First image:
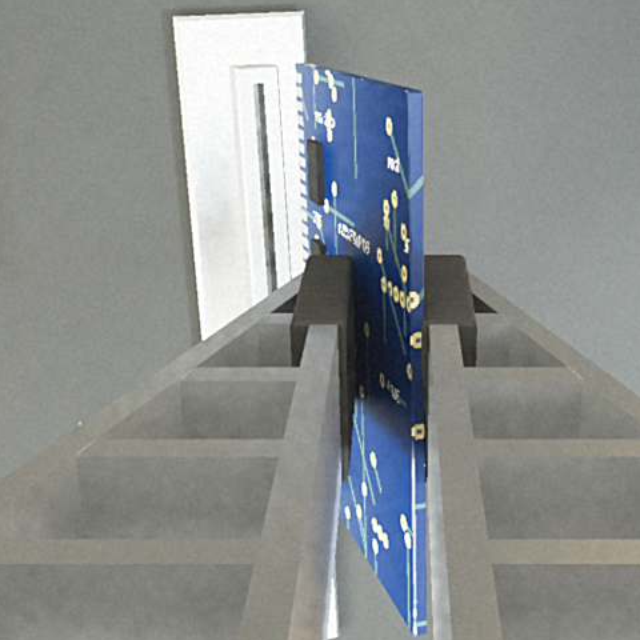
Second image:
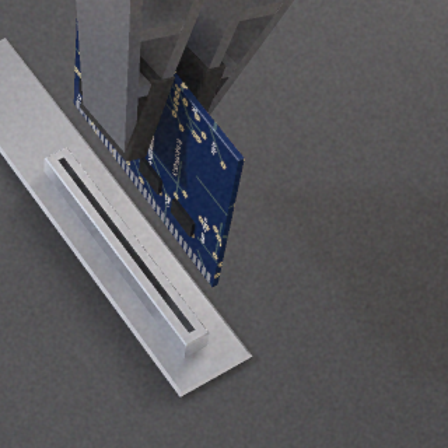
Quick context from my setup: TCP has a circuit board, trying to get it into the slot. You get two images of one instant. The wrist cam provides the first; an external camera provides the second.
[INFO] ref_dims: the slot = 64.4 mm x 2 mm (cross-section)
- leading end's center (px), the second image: [142, 191]
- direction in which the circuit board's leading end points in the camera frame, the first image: [-0.31, -0.28, 0.91]
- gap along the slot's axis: 3.06 cm
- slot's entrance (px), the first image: [271, 266]
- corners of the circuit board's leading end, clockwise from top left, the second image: [75, 107], [81, 104], [215, 281], [209, 284]
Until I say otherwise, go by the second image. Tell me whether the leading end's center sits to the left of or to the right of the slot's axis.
right
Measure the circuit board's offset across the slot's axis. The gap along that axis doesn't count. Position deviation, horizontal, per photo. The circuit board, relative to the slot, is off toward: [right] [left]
Right
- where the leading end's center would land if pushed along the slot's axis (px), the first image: [268, 237]
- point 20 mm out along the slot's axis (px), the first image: [296, 293]
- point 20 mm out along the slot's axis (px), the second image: [128, 200]
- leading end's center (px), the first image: [308, 277]
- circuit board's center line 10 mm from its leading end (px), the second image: [145, 167]
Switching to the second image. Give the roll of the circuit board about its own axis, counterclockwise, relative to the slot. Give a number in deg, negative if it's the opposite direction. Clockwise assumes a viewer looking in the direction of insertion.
-1
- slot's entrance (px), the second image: [124, 241]
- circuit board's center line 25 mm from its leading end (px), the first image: [352, 320]
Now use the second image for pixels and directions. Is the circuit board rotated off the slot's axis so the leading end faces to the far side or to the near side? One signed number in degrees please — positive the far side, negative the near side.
0
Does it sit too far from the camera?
No.
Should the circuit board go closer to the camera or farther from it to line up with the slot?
Farther
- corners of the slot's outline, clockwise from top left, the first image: [252, 87], [264, 87], [287, 427], [277, 429]
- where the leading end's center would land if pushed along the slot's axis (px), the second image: [135, 255]
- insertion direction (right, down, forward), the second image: [0.02, 0.50, 0.86]
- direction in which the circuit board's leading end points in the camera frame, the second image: [0.02, 0.50, 0.86]
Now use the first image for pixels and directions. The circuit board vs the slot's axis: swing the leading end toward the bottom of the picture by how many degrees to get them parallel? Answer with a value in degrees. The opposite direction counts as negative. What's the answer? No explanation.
0
